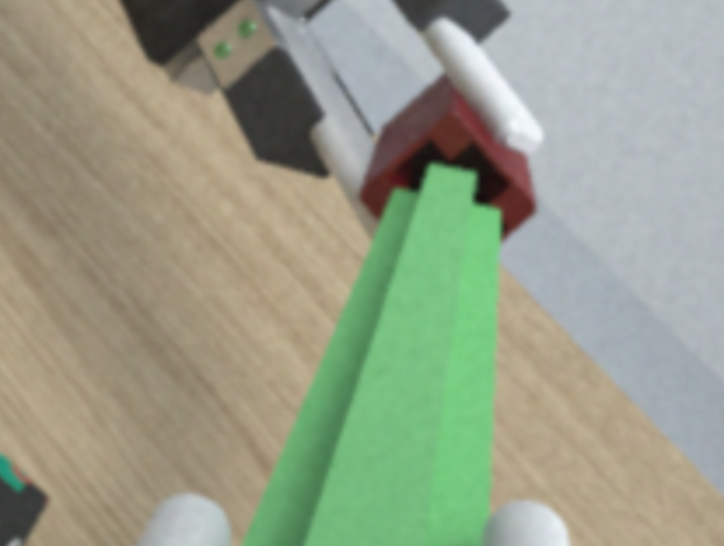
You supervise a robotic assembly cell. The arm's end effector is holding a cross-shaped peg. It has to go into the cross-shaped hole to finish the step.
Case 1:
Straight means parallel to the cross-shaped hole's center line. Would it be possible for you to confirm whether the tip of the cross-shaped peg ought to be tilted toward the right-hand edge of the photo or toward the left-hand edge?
It ought to be tilted toward the left-hand edge.
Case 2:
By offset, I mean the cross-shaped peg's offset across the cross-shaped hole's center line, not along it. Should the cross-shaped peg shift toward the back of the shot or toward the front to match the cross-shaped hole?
Toward the front
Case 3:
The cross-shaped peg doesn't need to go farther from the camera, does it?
No, it doesn't.
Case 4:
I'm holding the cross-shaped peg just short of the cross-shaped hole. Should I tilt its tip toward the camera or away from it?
Toward the camera.
